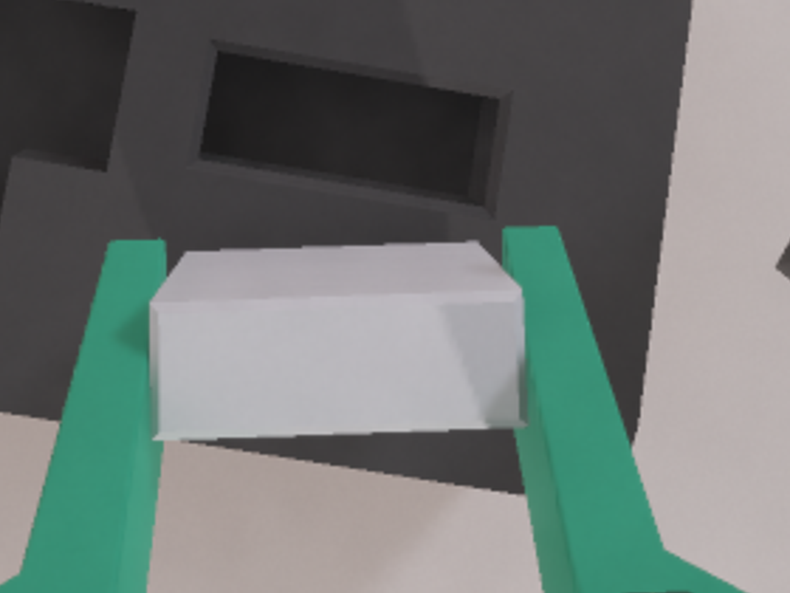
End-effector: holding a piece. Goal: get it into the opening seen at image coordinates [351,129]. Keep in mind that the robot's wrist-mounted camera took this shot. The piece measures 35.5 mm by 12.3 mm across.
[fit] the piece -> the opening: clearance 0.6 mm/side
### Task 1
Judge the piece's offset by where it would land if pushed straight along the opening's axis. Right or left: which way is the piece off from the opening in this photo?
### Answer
It's off to the left.
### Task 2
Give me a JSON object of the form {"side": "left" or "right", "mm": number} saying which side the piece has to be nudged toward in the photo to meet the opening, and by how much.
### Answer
{"side": "right", "mm": 2.5}
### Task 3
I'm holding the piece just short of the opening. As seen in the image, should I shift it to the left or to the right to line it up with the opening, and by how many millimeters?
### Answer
To the right, 2.5 mm
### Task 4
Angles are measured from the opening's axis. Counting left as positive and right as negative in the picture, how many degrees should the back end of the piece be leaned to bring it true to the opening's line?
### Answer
-3.2°
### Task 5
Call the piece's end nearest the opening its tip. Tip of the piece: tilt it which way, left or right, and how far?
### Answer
3.2° to the left
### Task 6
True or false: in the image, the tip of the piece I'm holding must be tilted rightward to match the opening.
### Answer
False
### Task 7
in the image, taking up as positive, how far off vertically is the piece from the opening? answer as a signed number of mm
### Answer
-19.9 mm
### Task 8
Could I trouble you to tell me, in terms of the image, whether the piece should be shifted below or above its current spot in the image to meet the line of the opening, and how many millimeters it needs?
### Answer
Above, 19.9 mm
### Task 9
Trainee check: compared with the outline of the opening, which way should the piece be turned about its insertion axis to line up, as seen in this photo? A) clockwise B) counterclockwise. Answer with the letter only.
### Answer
A
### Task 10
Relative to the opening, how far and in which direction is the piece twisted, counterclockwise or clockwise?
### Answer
It's twisted 11.2° counterclockwise.
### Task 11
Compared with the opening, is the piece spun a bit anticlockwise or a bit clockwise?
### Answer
anticlockwise
